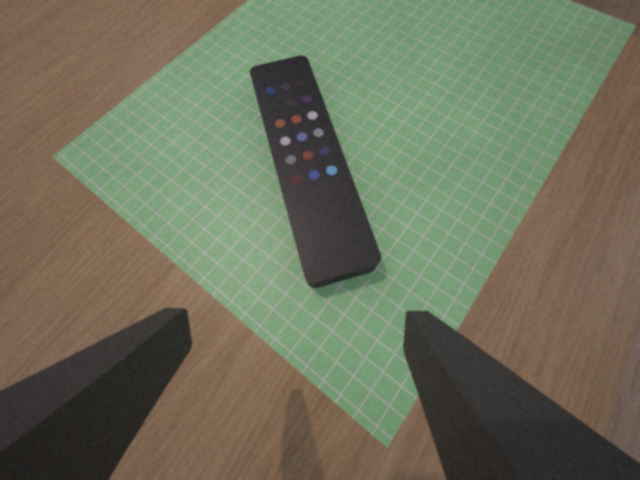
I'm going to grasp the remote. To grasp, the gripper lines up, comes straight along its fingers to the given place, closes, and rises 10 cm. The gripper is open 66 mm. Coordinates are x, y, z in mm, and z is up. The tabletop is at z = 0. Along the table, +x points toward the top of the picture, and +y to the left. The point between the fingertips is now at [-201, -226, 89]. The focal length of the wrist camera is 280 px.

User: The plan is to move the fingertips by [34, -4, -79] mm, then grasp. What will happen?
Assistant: A finger hits the remote on the way in.

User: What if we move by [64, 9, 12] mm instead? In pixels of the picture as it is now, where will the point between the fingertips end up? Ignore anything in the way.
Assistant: [270, 131]

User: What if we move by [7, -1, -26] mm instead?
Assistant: [306, 311]

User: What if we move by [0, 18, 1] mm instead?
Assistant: [237, 328]

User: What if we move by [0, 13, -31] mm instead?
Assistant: [273, 331]
